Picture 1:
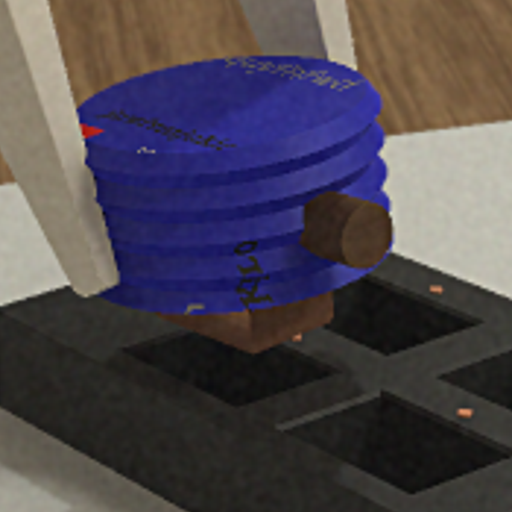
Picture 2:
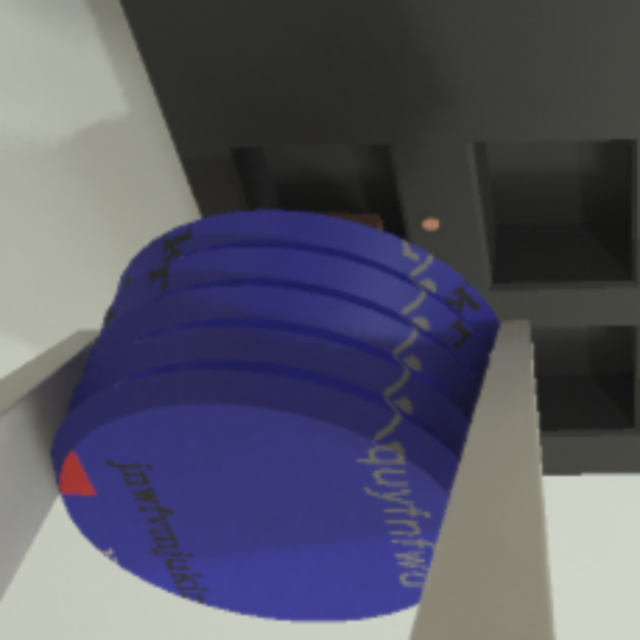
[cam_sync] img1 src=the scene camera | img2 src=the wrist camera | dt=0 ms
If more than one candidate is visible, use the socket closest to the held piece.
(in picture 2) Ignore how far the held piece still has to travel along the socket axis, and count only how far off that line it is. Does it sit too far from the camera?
Yes.
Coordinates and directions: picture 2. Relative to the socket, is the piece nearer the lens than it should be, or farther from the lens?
Farther
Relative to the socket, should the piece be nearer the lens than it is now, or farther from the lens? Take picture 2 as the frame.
Nearer
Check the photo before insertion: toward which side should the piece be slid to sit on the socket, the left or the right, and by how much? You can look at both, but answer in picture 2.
The left, 1.8 mm
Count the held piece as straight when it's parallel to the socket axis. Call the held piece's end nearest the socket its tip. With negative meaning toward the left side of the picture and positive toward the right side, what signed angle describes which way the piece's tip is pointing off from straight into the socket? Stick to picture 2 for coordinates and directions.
+4.7°
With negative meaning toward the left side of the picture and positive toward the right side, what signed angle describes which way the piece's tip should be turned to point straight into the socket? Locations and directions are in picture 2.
-4.7°
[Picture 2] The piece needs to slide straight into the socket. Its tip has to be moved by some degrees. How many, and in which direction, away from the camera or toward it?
2.0 degrees, toward the camera.
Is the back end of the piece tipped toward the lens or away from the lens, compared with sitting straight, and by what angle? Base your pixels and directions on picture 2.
Toward the lens, 2.0°
